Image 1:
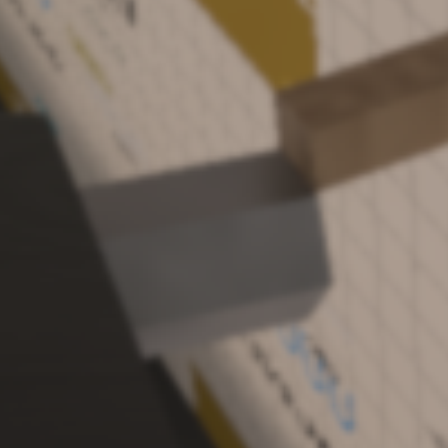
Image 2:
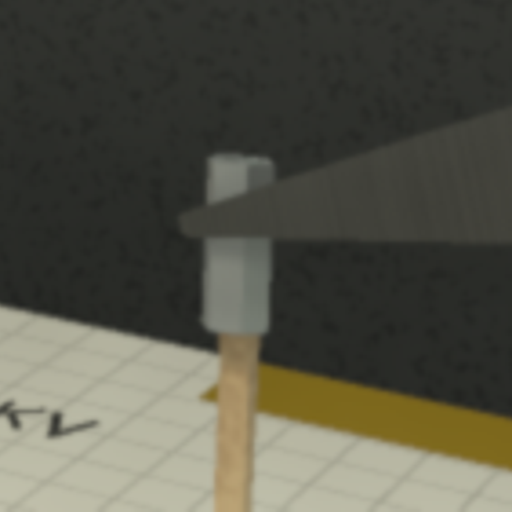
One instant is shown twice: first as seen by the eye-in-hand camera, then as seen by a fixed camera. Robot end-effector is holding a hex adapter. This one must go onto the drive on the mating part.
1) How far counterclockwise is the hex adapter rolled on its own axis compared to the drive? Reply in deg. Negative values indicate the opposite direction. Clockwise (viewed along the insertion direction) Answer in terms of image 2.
-30
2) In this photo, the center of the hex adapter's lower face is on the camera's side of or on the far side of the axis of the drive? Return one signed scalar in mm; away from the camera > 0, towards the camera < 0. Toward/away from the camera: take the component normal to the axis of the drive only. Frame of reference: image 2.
-7.7
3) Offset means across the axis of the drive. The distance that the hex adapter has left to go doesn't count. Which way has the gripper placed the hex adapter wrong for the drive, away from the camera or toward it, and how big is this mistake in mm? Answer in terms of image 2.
Toward the camera, 7.7 mm.
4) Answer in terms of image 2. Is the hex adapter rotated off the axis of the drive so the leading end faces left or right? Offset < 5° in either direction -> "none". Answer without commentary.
none
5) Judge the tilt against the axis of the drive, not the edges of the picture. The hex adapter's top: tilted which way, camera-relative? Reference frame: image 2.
Away from the camera.
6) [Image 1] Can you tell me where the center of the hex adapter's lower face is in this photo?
(297, 233)
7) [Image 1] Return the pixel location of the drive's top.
(294, 142)
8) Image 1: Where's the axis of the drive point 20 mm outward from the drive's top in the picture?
(59, 226)
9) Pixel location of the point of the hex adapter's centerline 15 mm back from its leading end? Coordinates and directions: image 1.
(120, 270)
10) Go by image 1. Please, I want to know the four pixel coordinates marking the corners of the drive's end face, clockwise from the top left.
(272, 89), (310, 130), (316, 196), (279, 154)
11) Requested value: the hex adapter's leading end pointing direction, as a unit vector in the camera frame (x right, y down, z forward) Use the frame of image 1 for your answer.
[0.95, -0.13, 0.29]
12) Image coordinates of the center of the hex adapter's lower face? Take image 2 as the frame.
(234, 328)
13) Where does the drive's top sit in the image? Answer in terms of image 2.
(240, 321)
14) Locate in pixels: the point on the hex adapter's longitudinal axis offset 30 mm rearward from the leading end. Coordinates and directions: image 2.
(240, 178)
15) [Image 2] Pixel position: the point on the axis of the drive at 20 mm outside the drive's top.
(244, 226)
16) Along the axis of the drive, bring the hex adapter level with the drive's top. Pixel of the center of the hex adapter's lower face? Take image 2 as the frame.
(234, 334)
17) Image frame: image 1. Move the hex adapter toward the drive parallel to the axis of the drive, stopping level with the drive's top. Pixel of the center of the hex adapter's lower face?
(309, 228)
